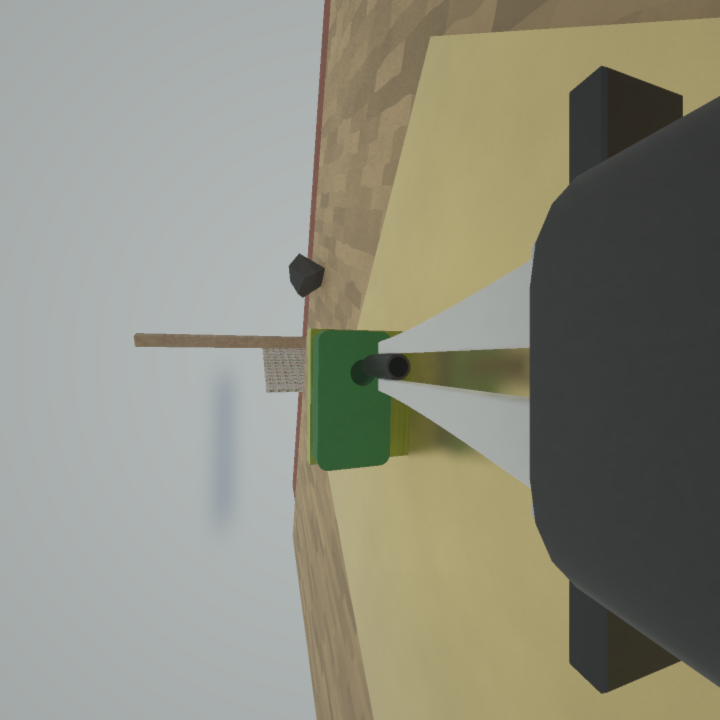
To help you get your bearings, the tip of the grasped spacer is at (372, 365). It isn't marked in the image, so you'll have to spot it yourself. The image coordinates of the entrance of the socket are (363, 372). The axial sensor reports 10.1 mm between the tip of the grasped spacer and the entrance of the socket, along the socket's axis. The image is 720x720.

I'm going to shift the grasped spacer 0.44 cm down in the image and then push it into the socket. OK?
Not yet. Tilt the grasped spacer's back end 2° down in the image, pivoting on its tip. Then make that move, and push it straight in.
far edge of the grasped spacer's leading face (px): (383, 367)
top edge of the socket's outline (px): (365, 359)
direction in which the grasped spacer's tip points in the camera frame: [-0.31, 0.00, 0.95]
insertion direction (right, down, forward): [-0.32, -0.04, 0.95]
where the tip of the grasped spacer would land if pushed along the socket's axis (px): (366, 364)
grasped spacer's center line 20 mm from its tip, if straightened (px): (389, 368)
